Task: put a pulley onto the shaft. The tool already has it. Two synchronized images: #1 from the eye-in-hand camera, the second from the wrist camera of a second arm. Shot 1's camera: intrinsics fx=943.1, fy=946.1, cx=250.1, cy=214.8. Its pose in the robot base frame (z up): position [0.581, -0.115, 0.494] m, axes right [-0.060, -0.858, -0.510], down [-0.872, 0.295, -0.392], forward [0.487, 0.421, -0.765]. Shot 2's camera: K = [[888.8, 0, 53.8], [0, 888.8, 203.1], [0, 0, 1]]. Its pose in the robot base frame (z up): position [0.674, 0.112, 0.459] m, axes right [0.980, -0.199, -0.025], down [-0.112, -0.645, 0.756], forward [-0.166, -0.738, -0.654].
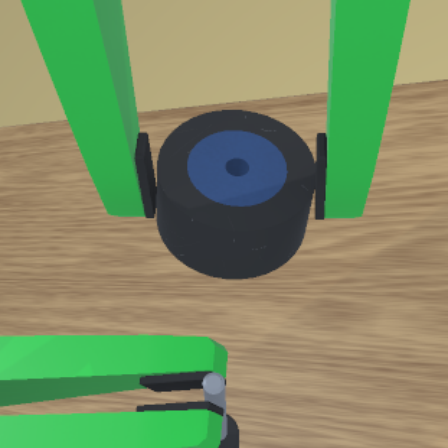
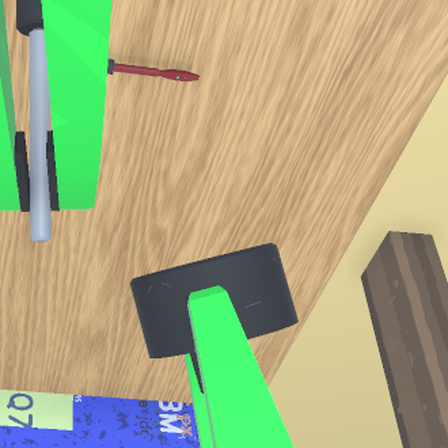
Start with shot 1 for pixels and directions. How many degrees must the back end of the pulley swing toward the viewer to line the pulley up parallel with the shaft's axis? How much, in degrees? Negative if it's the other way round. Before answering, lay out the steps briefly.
If it were straight, the pulley would be seen about 25° from end-on
It's seen about 38° from end-on
Its back end leans 38 - 25 = 13° away from the viewer, so its leading end points toward the viewer
Final answer: 13
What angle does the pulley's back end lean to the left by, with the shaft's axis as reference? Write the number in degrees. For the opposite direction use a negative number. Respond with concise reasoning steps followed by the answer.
Leading end at (231, 219)
10 mm back along its center line: (234, 187)
If it were straight, that would be at (231, 197)
The difference has a component of 4.4 px to the right
At about 5.22 px/mm, that's 4.4 / 5.22 = 0.8 mm
Its back end leans asin(0.8 / 10) = 5° that way, so its leading end points to the left
Final answer: -5
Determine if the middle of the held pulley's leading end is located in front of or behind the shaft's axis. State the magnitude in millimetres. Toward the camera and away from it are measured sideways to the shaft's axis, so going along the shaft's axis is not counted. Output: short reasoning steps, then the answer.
Shot 1: leading end at (231, 219), shaft at (213, 382)
Shot 2: leading end at (201, 260), shaft at (40, 241)
Let g be the gap along the axis, d the offset away from shot 1's camera, and s the offset to the right in shot 1
s ≈ 4.7 mm
In shot 1 it looks 31.5 mm out along the axis: 0.26 g + 0.96 d - 0.05 s = 31.5
In shot 2 it looks 4.1 mm out along the axis: 0.99 g - 0.02 d + 0.12 s = 4.1
Solving: g = 4.2 mm, d = 31.9 mm
Final answer: Behind, 31.9 mm
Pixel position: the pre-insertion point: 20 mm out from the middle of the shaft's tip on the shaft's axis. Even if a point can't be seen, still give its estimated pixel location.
(211, 351)
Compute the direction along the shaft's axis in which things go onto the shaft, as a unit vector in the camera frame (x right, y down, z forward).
[-0.01, 0.42, 0.91]
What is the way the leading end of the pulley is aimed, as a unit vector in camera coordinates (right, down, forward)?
[-0.09, 0.62, 0.78]
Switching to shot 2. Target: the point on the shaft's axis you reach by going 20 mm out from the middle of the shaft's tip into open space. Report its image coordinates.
(41, 341)
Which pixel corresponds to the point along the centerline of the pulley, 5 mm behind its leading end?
(208, 285)
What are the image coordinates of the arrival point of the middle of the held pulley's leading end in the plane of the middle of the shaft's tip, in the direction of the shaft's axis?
(200, 239)
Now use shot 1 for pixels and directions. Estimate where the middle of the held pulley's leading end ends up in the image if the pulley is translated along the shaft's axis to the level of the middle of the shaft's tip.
(231, 228)
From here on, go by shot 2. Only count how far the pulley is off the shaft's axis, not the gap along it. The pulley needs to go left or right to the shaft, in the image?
Left
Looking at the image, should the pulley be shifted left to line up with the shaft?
Yes
